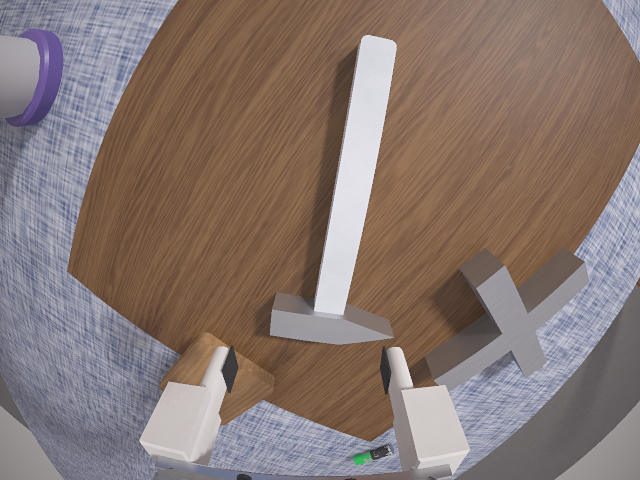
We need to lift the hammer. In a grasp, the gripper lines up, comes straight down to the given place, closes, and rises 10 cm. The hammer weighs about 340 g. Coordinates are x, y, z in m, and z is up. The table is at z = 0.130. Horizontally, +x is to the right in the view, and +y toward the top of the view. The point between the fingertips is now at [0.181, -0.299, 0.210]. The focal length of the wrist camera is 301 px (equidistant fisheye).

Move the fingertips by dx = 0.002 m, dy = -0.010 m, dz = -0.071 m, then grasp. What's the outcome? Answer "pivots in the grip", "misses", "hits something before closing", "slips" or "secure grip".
secure grip

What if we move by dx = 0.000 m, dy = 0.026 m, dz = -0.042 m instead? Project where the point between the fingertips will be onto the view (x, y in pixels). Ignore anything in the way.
[310, 276]

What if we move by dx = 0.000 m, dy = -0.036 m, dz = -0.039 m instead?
[311, 357]

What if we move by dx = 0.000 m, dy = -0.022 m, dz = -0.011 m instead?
[309, 373]

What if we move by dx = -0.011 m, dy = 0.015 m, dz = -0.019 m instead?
[287, 314]

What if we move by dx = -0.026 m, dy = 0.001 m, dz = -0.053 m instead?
[272, 302]

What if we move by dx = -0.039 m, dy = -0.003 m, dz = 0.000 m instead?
[235, 360]

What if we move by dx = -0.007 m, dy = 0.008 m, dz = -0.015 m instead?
[296, 329]

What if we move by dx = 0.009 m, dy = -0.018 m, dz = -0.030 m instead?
[324, 347]
